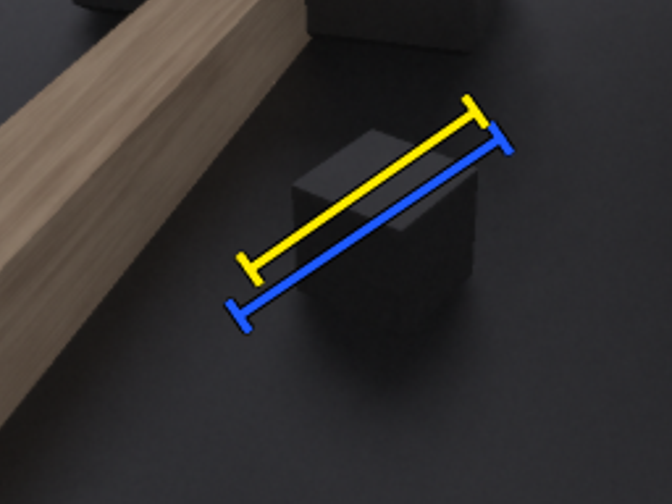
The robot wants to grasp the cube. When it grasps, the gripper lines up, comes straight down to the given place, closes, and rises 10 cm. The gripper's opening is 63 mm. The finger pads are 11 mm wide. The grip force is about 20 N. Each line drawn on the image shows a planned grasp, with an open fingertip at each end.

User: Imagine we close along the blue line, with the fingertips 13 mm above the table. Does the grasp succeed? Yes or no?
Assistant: Yes
